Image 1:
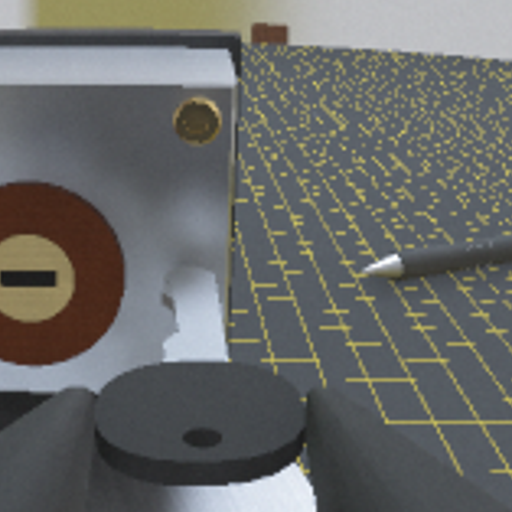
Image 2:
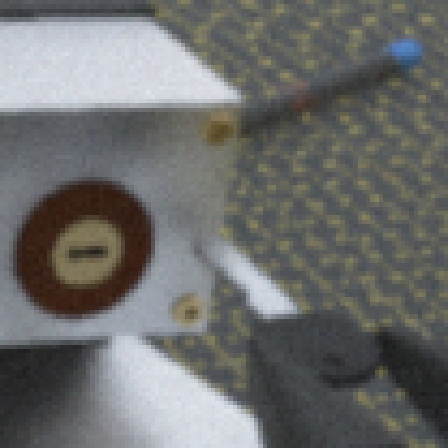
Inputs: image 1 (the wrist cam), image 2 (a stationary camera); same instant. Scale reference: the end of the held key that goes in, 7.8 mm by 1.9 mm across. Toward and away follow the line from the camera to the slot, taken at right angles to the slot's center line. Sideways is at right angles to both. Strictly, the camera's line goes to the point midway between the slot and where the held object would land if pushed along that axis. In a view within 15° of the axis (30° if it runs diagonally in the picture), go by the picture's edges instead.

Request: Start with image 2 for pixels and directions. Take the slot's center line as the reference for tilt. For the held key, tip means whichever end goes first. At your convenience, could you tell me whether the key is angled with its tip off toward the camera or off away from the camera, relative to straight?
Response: Toward
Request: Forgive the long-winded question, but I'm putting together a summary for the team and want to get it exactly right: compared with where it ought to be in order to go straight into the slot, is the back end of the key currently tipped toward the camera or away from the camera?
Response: Away
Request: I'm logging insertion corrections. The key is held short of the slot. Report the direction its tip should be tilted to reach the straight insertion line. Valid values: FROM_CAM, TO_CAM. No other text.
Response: FROM_CAM
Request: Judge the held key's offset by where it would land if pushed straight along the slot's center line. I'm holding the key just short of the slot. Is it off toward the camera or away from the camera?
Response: It's off away from the camera.
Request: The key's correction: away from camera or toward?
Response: Toward the camera.
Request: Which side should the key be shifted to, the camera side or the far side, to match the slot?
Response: The camera side, 15.9 mm.
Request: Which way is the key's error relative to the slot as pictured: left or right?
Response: Right
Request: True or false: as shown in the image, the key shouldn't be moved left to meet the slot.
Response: False
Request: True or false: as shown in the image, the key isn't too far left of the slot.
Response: True
